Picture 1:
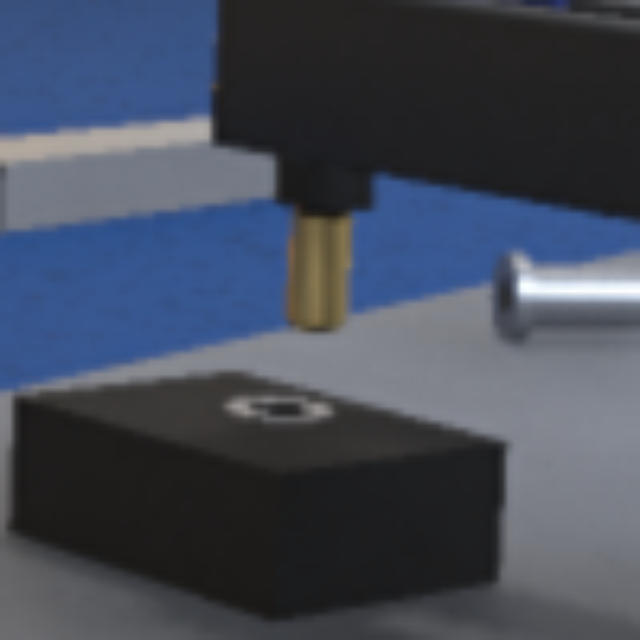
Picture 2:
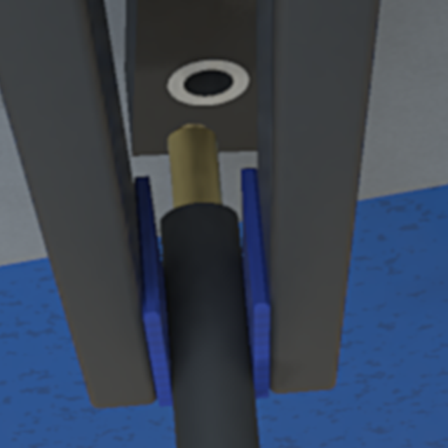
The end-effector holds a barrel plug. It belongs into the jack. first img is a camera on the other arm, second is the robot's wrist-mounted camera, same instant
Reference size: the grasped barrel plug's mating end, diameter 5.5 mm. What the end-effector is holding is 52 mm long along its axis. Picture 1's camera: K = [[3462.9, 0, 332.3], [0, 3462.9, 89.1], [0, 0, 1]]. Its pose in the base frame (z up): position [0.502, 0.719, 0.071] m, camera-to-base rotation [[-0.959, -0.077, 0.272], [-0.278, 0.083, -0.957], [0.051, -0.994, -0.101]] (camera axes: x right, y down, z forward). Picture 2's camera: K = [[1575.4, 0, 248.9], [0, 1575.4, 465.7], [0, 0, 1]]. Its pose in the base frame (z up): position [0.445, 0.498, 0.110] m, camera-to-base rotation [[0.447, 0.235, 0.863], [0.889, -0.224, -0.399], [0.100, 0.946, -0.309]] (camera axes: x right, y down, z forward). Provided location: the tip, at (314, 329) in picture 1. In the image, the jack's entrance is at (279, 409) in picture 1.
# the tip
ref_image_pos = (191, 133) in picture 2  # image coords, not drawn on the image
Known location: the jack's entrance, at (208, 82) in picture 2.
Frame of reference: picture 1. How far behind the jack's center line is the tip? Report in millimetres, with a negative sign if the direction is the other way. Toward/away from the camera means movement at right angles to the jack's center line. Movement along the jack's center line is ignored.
0.9
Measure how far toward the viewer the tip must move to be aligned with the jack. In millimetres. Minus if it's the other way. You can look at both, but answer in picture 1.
0.9
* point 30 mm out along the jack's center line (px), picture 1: (296, 68)
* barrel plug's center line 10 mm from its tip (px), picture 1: (322, 216)
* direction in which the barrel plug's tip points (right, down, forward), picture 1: [-0.07, 0.99, 0.10]
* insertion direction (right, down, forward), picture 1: [-0.05, 0.99, 0.10]
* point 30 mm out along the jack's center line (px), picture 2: (233, 325)
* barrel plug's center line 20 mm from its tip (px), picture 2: (205, 296)
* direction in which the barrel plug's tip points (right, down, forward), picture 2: [-0.08, -0.94, 0.32]
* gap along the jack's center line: 7.1 mm
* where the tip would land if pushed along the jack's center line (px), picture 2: (186, 78)
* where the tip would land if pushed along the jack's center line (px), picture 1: (310, 408)
